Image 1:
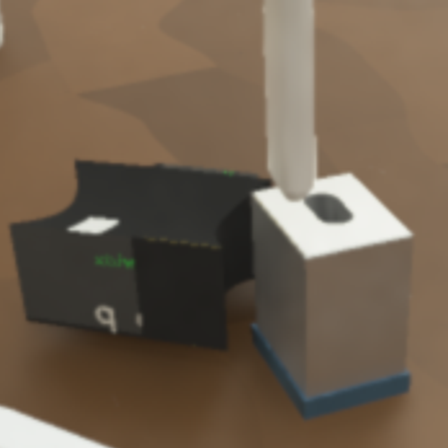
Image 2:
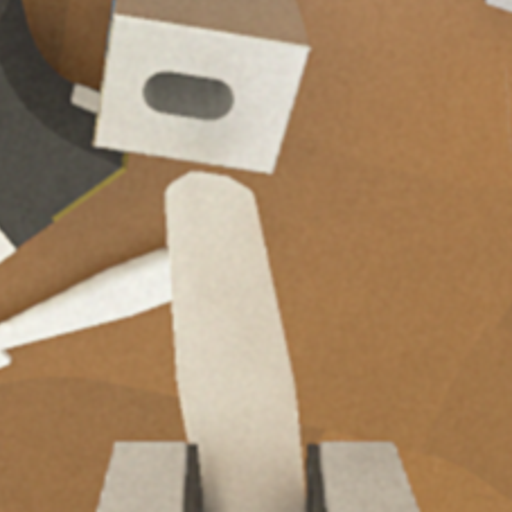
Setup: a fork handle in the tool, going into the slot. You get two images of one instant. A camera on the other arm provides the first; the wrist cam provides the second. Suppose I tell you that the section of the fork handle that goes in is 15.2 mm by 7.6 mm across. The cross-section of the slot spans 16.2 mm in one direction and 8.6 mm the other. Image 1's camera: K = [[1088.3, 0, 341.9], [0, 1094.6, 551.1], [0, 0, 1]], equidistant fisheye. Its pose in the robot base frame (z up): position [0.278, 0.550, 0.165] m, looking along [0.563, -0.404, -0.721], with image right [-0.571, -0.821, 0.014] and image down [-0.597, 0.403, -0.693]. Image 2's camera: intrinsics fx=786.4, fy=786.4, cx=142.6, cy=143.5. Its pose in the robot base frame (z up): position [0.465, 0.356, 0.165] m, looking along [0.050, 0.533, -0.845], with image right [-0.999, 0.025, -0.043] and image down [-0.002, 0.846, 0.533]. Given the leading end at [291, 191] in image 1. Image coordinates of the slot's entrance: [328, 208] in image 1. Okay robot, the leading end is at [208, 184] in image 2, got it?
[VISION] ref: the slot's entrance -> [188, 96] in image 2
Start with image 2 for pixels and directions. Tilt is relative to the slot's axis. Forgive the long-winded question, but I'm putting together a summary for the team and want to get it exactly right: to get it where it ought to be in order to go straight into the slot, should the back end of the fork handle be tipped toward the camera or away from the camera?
Toward
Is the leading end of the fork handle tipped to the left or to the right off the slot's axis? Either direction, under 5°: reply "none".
none
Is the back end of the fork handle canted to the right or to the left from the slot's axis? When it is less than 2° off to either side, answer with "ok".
Right
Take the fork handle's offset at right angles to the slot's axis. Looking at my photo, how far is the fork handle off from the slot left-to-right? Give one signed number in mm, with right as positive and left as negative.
+2.9 mm
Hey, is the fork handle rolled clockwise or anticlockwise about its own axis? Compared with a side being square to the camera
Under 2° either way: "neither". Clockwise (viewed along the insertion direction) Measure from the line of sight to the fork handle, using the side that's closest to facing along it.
Clockwise
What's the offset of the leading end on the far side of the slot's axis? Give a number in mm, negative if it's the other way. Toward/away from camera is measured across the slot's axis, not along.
12.3
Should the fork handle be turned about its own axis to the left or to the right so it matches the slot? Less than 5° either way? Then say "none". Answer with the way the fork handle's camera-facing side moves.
none
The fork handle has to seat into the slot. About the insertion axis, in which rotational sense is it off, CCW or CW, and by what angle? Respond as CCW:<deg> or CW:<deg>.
CW:2.9
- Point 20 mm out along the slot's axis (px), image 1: [329, 129]
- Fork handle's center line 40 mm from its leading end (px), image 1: [288, 24]
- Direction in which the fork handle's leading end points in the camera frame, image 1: [-0.01, 0.64, 0.77]
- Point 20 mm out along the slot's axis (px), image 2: [189, 159]
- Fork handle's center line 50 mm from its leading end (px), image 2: [244, 440]
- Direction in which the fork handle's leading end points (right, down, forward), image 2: [-0.02, -0.57, 0.82]
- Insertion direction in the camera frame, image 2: [0.04, -0.53, 0.84]
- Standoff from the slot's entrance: 9.4 mm
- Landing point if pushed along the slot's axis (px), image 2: [206, 154]
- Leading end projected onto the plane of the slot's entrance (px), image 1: [292, 228]
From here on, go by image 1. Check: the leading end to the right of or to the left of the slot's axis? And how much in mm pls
Left, 8.3 mm
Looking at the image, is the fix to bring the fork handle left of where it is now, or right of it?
The fix is to bring it right.
